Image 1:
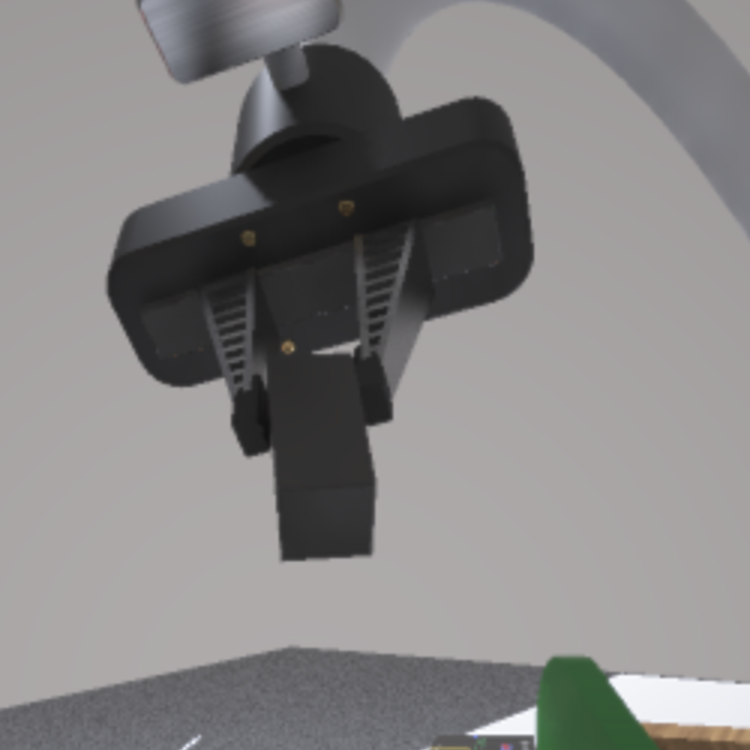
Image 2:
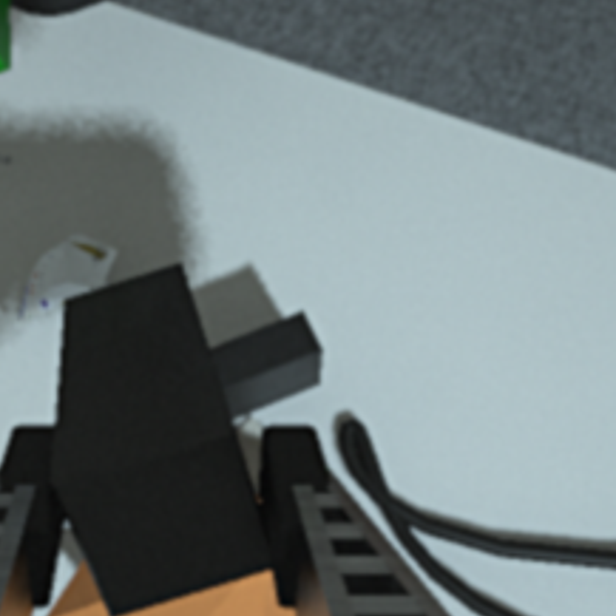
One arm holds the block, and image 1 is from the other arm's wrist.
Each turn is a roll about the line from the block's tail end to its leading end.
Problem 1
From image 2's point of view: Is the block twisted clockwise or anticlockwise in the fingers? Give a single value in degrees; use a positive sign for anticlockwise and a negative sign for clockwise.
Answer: 16.8
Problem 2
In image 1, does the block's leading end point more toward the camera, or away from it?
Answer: Toward
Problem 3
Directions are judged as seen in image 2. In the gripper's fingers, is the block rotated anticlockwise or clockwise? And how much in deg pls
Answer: Anticlockwise, 16.8°
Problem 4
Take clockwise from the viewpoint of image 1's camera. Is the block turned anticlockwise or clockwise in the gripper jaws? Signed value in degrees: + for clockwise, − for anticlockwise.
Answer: 16.8
